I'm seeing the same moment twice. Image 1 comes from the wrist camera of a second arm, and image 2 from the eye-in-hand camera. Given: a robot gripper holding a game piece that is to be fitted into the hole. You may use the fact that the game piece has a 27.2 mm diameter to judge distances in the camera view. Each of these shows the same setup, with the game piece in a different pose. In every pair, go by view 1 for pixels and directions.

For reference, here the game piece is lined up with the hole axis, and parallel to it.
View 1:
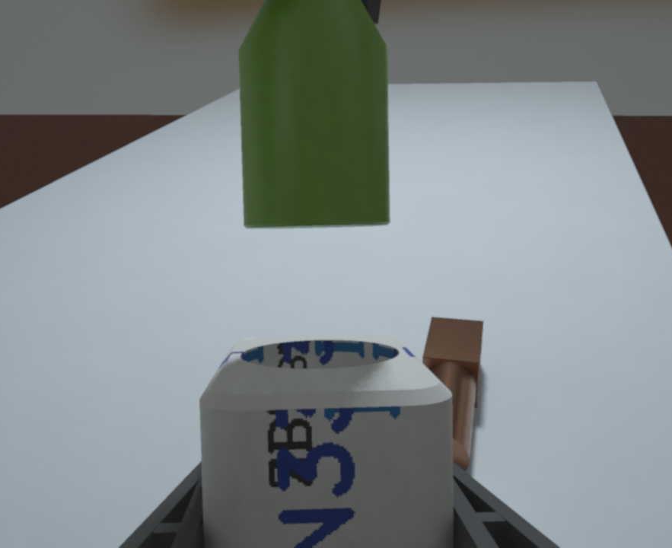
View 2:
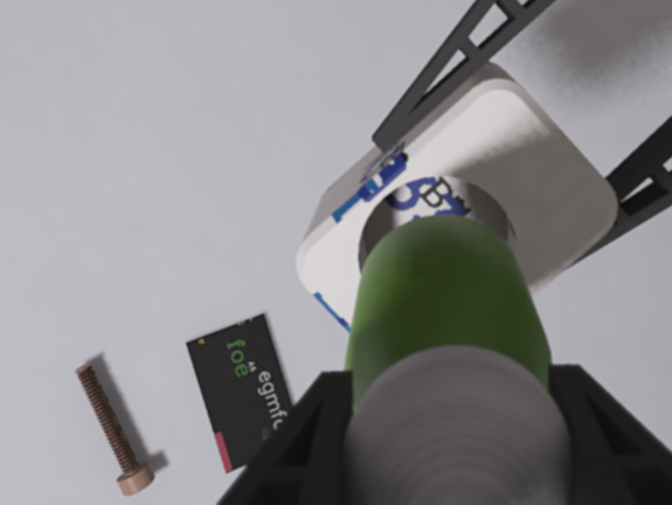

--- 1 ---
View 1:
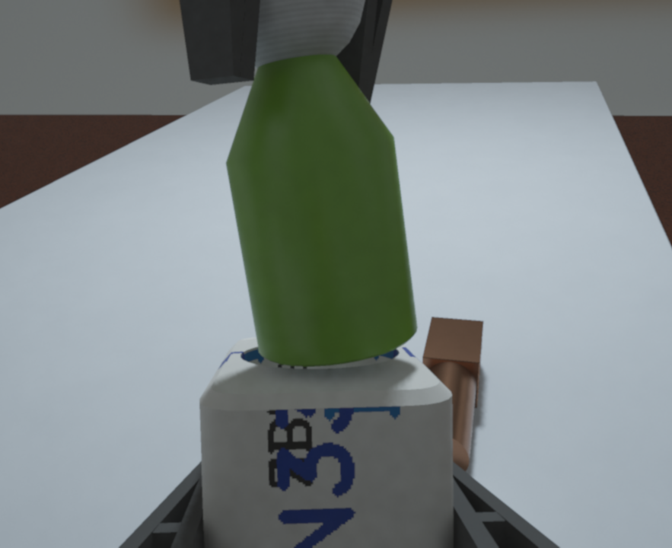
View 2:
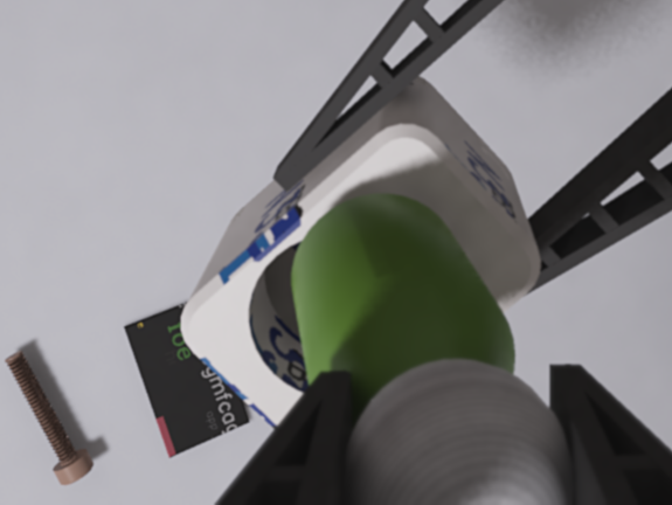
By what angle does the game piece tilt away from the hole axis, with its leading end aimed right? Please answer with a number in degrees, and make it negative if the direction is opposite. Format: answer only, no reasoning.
+7.1
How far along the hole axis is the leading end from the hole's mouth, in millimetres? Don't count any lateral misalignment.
4.4 mm

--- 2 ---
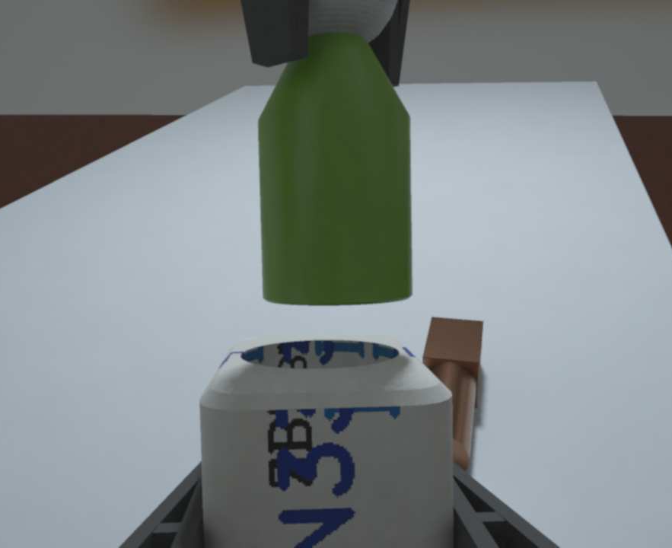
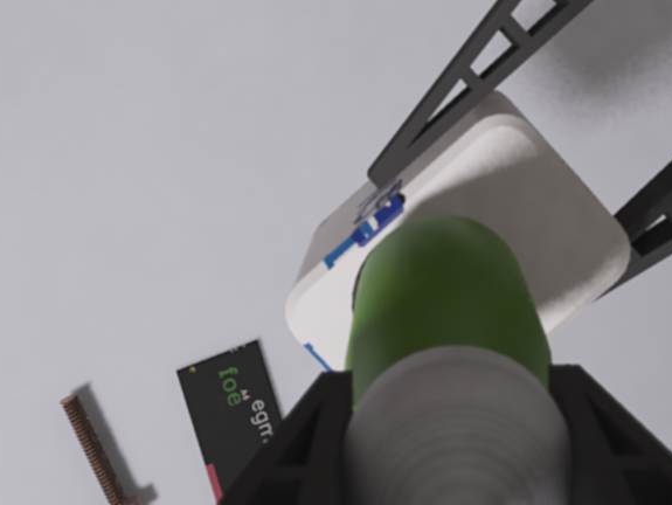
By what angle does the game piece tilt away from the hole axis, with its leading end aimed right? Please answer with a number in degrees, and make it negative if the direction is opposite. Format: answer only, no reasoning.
0.0
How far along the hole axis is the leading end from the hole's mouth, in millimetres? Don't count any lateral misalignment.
10.6 mm

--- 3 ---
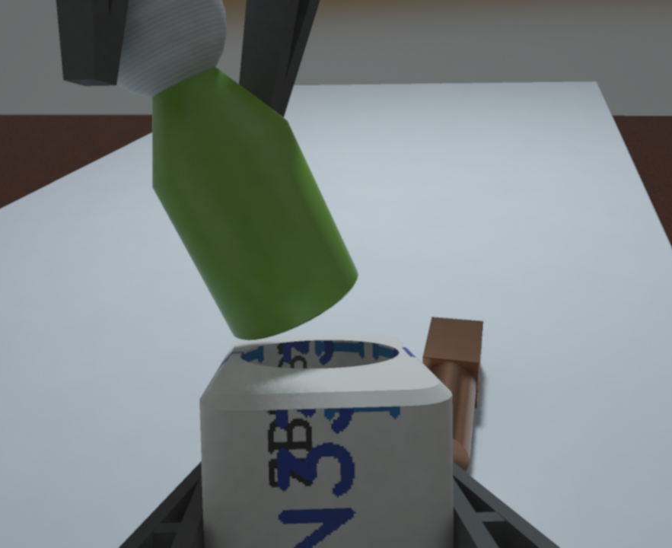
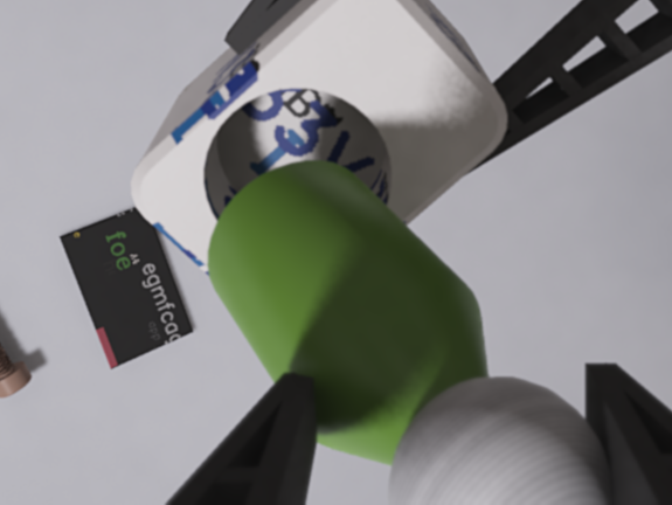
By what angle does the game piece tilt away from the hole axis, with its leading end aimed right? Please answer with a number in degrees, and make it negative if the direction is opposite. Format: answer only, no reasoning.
+23.9
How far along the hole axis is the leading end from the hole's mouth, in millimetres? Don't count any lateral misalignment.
9.0 mm

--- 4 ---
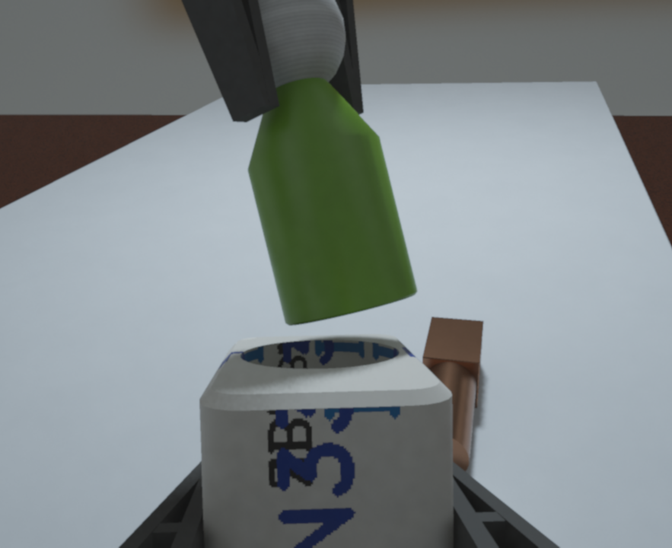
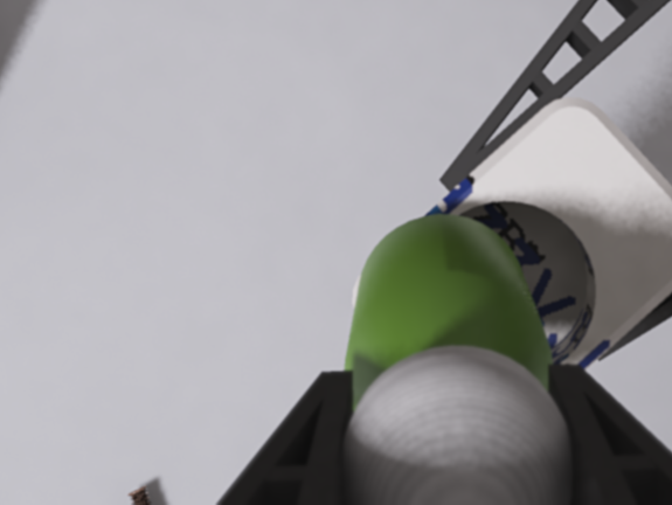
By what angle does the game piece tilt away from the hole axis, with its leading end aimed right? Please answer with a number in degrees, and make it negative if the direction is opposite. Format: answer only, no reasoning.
+12.7
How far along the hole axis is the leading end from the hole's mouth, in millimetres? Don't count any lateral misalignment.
7.1 mm
